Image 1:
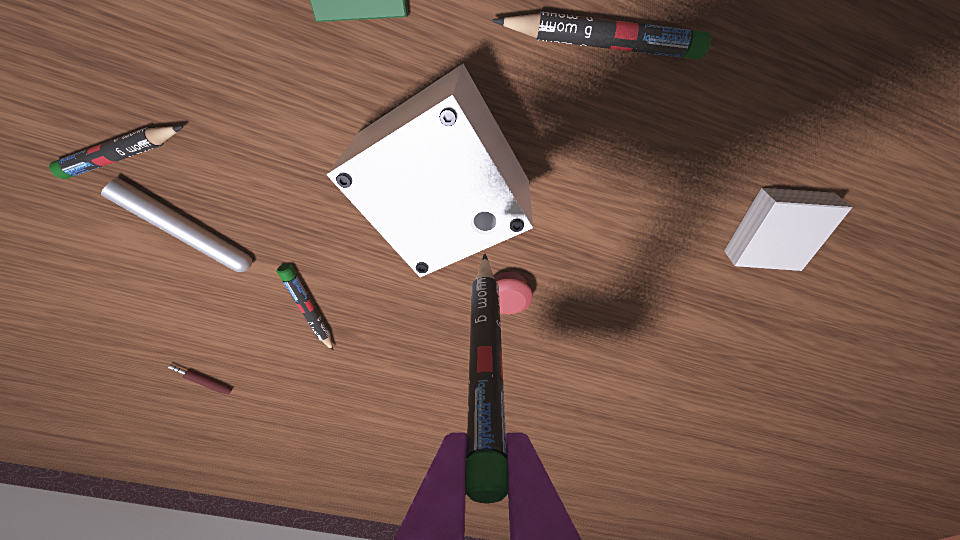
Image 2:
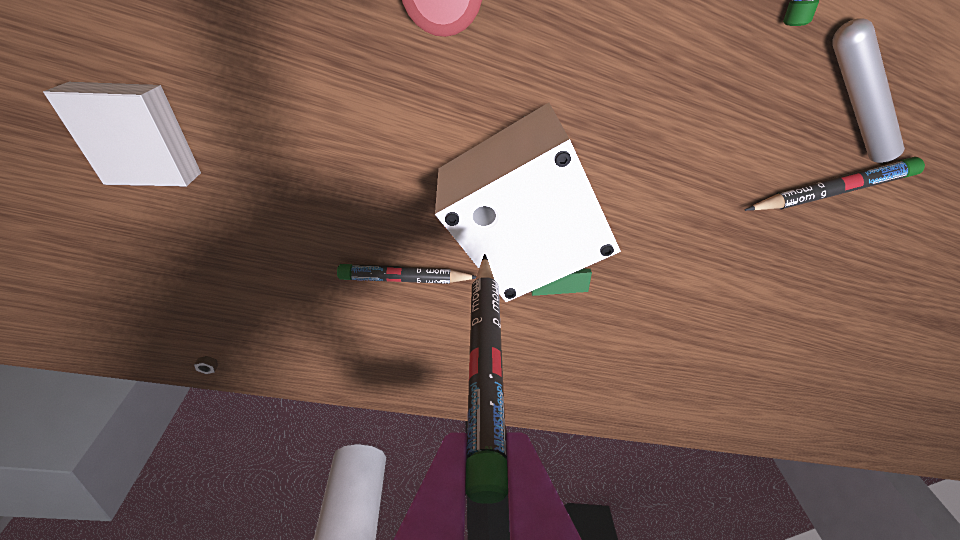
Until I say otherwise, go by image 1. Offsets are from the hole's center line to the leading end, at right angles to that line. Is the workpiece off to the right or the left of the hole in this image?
The right

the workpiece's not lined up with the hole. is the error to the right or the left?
to the right

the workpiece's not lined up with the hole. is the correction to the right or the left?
to the left

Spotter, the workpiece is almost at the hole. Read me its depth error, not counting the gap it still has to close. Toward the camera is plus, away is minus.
+1.6 mm

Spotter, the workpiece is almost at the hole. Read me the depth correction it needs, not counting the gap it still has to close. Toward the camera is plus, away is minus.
-1.6 mm

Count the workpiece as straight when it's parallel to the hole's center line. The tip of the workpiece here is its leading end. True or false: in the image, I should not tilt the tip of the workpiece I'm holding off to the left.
True

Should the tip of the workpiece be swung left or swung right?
It should be swung right.

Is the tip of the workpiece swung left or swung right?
It's swung left.
